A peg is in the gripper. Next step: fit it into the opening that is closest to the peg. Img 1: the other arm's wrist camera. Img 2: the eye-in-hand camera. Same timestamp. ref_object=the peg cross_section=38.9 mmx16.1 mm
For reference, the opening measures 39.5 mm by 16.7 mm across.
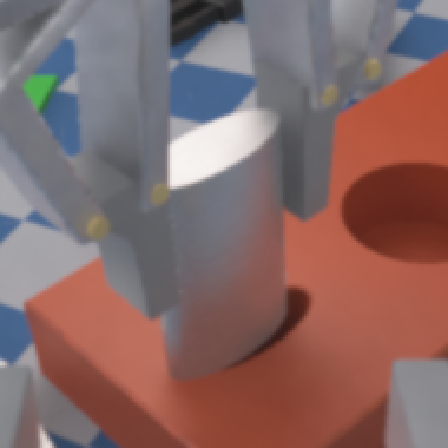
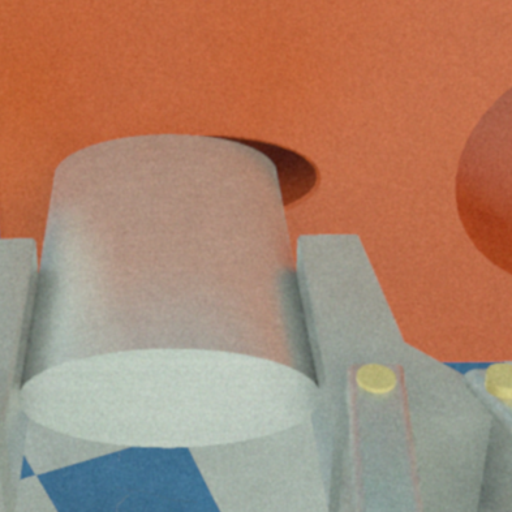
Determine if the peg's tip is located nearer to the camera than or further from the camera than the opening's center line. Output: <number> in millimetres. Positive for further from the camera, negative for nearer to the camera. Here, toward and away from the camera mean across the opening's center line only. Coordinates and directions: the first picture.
-3

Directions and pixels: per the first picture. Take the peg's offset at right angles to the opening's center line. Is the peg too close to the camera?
Yes.

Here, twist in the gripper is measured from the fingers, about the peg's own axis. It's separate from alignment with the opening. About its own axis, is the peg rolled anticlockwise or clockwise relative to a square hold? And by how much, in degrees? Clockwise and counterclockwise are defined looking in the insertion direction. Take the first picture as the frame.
0°

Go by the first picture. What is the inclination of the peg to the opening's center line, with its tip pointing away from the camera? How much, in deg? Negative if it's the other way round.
0

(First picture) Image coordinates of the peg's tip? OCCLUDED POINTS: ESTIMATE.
[228, 337]

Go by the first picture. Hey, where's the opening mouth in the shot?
[251, 327]

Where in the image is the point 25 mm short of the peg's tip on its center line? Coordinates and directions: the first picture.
[222, 265]

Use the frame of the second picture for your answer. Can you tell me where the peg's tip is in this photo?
[164, 175]

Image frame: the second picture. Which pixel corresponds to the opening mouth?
[204, 181]

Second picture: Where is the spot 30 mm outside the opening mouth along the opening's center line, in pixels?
[212, 276]

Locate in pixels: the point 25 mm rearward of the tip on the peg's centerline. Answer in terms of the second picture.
[166, 252]

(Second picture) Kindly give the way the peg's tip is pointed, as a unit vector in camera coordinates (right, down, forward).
[0.03, -0.46, 0.89]

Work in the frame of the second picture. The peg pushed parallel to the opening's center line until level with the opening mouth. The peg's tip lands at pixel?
[164, 174]

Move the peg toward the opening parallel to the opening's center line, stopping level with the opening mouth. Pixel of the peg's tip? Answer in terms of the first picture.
[228, 338]
